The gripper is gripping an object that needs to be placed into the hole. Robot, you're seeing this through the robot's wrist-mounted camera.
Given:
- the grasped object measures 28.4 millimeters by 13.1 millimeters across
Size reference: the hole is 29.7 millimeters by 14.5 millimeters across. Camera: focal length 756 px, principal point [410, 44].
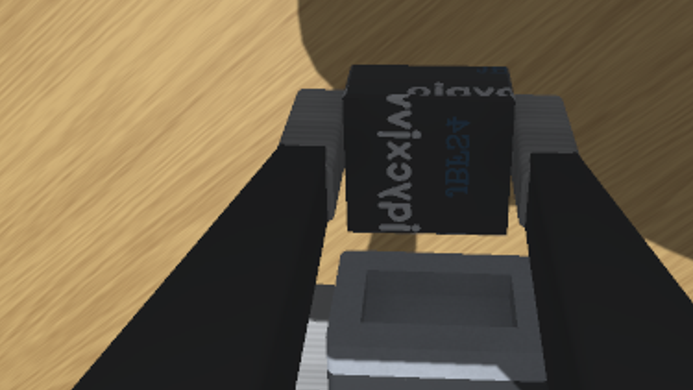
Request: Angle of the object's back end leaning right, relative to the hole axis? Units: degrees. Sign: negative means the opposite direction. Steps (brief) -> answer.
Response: Leading end at [427, 214]
20 mm back along its center line: [428, 118]
If it were straight, that would be at [429, 120]
The difference has a component of 1.4 px left
At about 5.71 px/mm, that's 1.4 / 5.71 = 0.2 mm
Its back end leans asin(0.2 / 20) = 1° that way, so its leading end points right
Final answer: -1
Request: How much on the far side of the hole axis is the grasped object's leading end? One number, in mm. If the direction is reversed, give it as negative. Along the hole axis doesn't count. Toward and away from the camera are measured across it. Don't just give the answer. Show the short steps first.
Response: Leading end at [427, 214], hole at [438, 297]
Gap along the axis ≈ 20.4 mm
Pushed straight in, it lands at [425, 299]
Its miss has a component of 2.6 px towards the camera
Scale that way ≈ 3.64 px/mm
Offset = 2.6 / 3.64 = 0.7 mm
Final answer: -0.7
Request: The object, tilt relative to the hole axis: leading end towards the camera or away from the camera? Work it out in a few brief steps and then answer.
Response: If it were straight, the object would be seen about 53° from end-on
It's seen about 55° from end-on
Its back end leans 55 - 53 = 2° away from the camera, so its leading end points towards the camera
Final answer: towards
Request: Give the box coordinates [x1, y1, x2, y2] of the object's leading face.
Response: [350, 194, 503, 235]
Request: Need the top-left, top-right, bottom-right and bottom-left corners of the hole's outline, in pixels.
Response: [366, 269], [511, 274], [517, 327], [360, 322]
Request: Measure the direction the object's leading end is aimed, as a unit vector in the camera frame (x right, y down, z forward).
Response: [0.00, 0.93, 0.38]
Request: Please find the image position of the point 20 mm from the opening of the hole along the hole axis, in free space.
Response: [441, 214]
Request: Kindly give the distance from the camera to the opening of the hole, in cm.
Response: 15.8 cm
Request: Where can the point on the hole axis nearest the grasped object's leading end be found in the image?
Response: [441, 212]
